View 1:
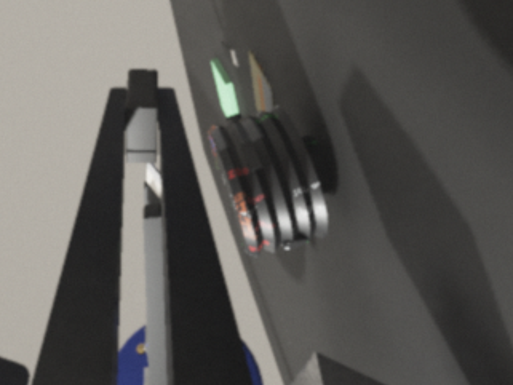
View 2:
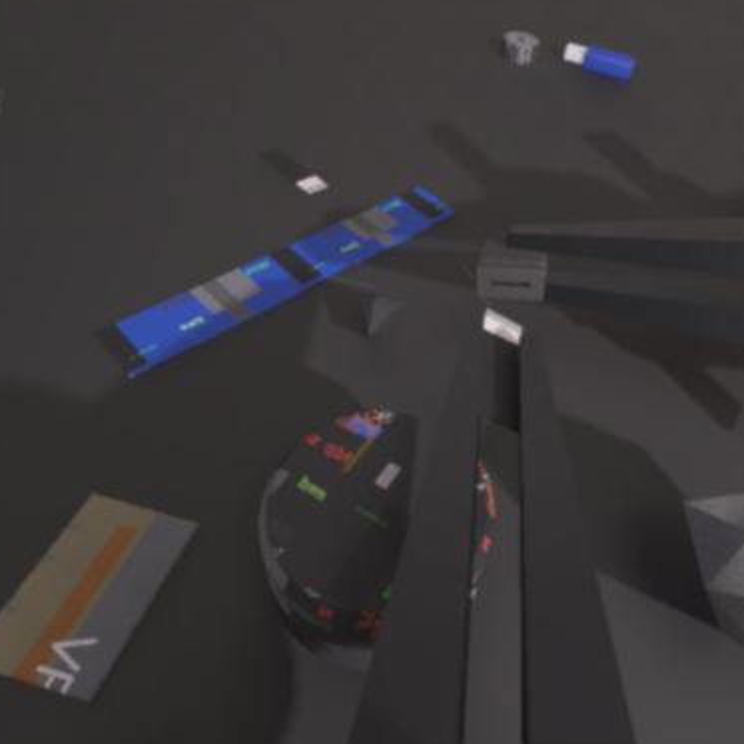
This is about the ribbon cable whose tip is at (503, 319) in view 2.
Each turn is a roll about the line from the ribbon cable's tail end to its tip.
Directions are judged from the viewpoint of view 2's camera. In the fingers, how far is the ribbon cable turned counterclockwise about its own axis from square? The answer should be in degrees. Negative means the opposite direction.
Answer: -29
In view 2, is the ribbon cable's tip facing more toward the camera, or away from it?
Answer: away
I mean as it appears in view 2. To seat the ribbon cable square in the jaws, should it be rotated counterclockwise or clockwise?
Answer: counterclockwise
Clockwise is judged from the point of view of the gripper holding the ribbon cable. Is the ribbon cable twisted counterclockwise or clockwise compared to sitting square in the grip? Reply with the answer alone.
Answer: clockwise
